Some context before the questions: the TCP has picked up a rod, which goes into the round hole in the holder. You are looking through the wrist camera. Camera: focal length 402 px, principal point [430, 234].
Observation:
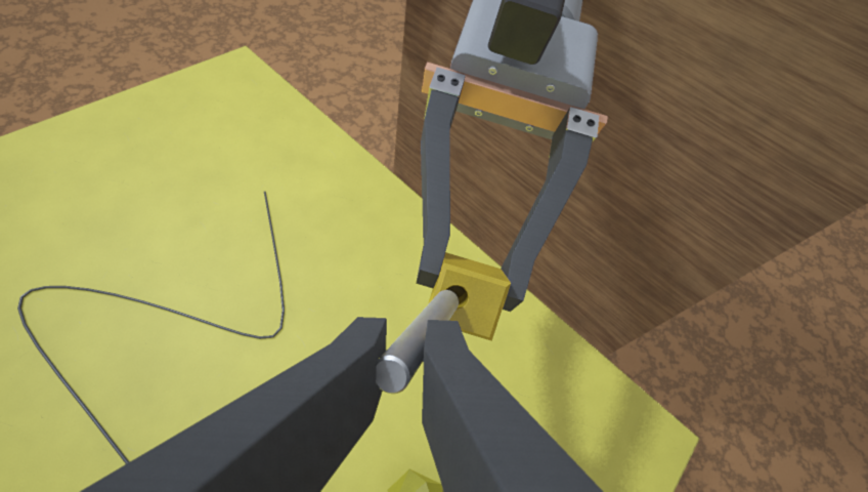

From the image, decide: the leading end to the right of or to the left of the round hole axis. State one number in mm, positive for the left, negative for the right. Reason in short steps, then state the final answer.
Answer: Leading end at [447, 301], round hole at [456, 297]
Gap along the axis ≈ 3.0 mm
Pushed straight in, it lands at [447, 299]
Its miss has a component of 9.1 px to the left
Scale that way ≈ 2.33 px/mm
Offset = 9.1 / 2.33 = 3.9 mm
So: 3.9

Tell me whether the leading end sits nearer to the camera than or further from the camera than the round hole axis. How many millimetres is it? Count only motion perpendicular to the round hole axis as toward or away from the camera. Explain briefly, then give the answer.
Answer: Leading end at [447, 301], round hole at [456, 297]
Gap along the axis ≈ 3.0 mm
Pushed straight in, it lands at [447, 299]
Its miss has a component of 1.3 px further from the camera
Scale that way ≈ 2.28 px/mm
Offset = 1.3 / 2.28 = 0.6 mm
So: 0.6 mm further

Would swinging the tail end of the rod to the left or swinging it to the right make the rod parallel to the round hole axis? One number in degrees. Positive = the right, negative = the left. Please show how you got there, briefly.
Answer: Leading end at [447, 301]
50 mm back along its center line: [414, 344]
If it were straight, that would be at [448, 346]
The difference has a component of 33.8 px to the left
At about 3.32 px/mm, that's 33.8 / 3.32 = 10.2 mm
Its tail end leans asin(10.2 / 50) = 12° that way, so its leading end points to the right
So: 12

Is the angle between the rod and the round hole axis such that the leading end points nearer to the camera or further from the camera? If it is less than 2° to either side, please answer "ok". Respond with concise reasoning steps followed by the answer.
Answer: Leading end at [447, 301]
50 mm back along its center line: [414, 344]
If it were straight, that would be at [448, 346]
The difference has a component of 3.2 px nearer to the camera
At about 3.22 px/mm, that's 3.2 / 3.22 = 1.0 mm
Its tail end leans asin(1.0 / 50) = 1° that way, so its leading end points further from the camera
So: ok
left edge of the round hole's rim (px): [444, 298]
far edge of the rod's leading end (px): [447, 311]
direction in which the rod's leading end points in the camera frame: [0.24, -0.10, 0.97]
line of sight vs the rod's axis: 19°
